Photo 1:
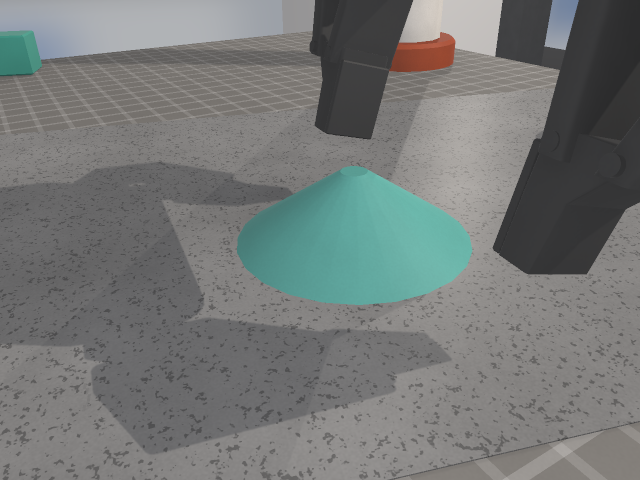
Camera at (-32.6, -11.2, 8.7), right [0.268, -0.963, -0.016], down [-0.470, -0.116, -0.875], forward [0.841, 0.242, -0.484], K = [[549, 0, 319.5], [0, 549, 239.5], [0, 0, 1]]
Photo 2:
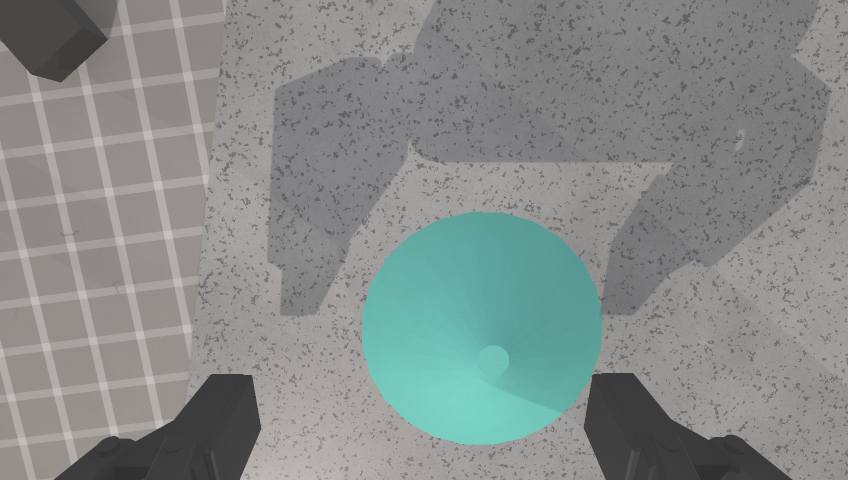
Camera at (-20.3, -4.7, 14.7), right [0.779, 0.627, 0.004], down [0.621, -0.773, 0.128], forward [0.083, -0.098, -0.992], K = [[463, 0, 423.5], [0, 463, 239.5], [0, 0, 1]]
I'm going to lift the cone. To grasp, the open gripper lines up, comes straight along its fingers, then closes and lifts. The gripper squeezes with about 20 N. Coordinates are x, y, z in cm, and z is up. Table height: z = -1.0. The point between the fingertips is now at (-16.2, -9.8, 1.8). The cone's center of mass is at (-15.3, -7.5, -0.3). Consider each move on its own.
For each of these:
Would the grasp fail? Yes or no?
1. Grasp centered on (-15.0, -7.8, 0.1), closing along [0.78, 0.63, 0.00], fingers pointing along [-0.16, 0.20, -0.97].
Yes
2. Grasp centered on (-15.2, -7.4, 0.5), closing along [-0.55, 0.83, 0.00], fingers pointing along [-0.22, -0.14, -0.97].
Yes
